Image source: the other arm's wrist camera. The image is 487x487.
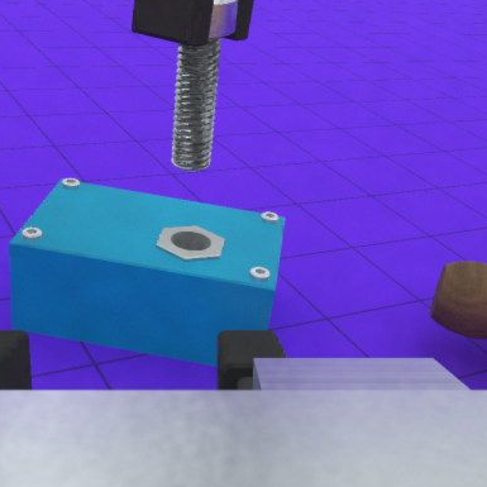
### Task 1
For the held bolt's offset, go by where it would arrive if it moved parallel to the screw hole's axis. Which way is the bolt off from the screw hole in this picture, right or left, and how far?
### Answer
Left, 2.9 mm
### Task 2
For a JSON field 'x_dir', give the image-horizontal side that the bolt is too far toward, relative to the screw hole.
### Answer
left
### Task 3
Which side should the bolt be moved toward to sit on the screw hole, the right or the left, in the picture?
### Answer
right
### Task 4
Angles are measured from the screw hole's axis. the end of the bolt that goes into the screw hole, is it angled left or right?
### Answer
right
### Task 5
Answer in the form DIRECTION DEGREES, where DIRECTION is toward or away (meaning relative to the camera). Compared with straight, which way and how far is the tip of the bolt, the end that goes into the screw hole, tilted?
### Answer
away 5
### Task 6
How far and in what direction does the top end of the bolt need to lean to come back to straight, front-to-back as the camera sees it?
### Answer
5° away from the camera
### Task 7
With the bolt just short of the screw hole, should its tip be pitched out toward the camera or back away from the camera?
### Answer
Out toward the camera
